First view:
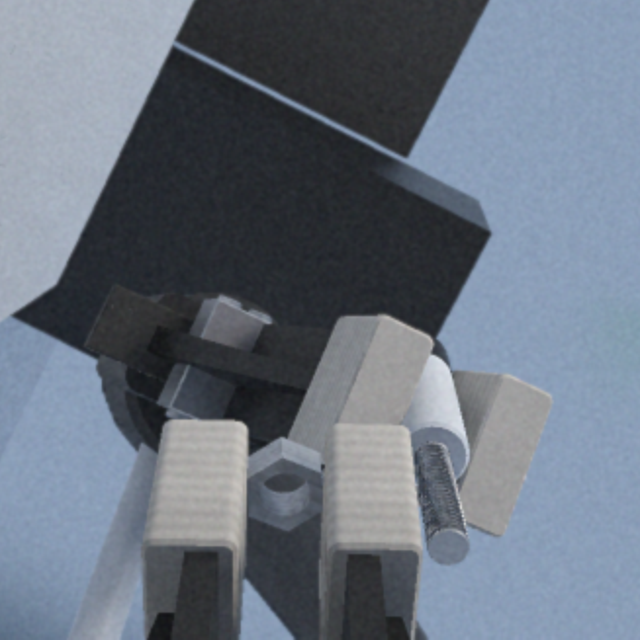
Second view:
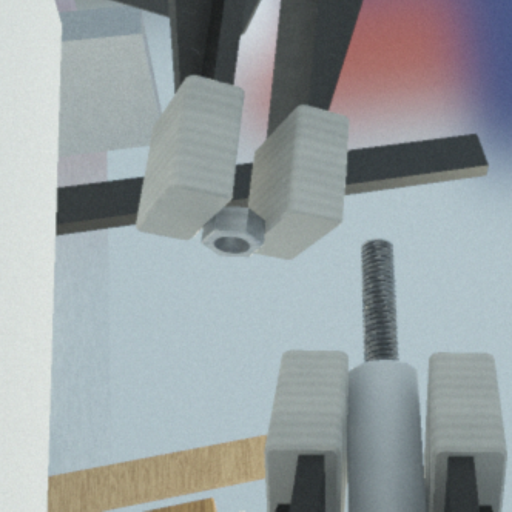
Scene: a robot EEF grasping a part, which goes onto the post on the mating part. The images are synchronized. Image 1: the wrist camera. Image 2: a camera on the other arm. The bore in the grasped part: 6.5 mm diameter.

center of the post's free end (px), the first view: (448, 548)
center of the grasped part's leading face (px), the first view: (283, 472)
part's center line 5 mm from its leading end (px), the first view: (285, 494)
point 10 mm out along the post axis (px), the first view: (457, 595)
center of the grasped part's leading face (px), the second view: (232, 245)
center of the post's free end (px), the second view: (377, 245)
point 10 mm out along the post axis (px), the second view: (375, 198)
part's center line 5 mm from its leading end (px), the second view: (235, 220)
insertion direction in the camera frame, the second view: [0.07, 0.82, -0.57]
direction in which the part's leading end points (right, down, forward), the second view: [0.00, 0.82, -0.57]
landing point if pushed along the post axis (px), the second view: (231, 252)
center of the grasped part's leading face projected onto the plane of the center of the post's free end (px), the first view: (284, 466)
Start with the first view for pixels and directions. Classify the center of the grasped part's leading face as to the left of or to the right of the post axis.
left
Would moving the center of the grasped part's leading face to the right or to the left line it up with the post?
right
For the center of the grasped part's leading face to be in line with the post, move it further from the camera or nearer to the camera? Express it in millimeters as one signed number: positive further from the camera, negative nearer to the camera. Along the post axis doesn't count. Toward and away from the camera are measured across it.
15
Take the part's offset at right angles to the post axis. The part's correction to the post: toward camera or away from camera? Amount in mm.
Away from camera, 15 mm.
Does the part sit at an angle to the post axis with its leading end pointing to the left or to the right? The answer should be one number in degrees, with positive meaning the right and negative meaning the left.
-2.9
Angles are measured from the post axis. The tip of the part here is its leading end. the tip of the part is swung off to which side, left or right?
left
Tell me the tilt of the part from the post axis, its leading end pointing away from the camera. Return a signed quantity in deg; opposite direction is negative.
-2.4
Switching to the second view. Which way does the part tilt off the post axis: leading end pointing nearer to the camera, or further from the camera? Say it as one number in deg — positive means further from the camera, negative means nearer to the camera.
0.6
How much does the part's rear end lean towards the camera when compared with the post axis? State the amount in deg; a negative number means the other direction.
0.6
